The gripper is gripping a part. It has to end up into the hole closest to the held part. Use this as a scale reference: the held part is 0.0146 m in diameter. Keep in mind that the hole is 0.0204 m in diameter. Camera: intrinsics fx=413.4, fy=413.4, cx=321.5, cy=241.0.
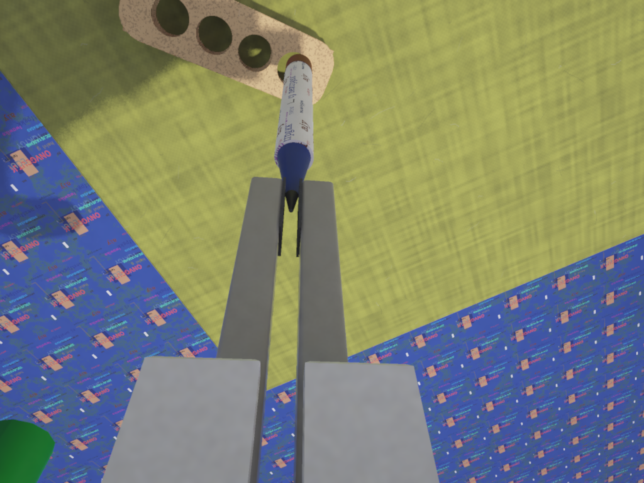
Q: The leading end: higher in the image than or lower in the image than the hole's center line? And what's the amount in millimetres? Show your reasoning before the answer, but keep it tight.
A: Leading end at (298, 67), hole at (293, 70)
Gap along the axis ≈ 23.6 mm
Pushed straight in, it lands at (294, 61)
Its miss has a component of 8.5 px up in the image
Scale that way ≈ 1.77 px/mm
Offset = 8.5 / 1.77 = 4.8 mm
Final answer: Higher, 4.8 mm
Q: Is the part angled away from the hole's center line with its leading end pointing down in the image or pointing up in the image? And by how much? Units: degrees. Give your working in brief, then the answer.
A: Leading end at (298, 67)
50 mm back along its center line: (297, 102)
If it were straight, that would be at (311, 82)
The difference has a component of 19.9 px down in the image
At about 2.27 px/mm, that's 19.9 / 2.27 = 8.8 mm
Its tail end leans asin(8.8 / 50) = 10° that way, so its leading end points up in the image
Final answer: Up, 10°
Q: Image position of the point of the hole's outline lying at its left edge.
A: (277, 70)
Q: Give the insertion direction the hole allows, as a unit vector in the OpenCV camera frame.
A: [-0.16, -0.50, 0.85]
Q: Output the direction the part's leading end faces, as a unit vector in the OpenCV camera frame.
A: [-0.02, -0.65, 0.76]
